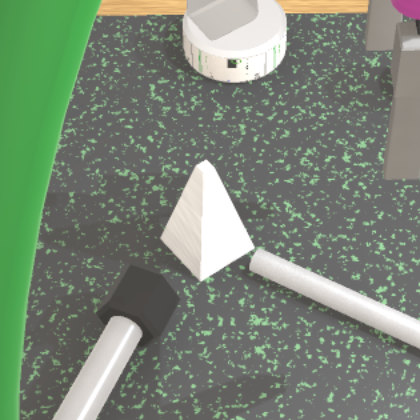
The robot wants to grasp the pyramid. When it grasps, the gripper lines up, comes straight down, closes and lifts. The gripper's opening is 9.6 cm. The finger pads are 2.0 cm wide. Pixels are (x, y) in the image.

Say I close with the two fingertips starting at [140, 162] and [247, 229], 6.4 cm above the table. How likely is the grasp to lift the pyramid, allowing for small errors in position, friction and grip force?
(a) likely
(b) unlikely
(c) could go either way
a
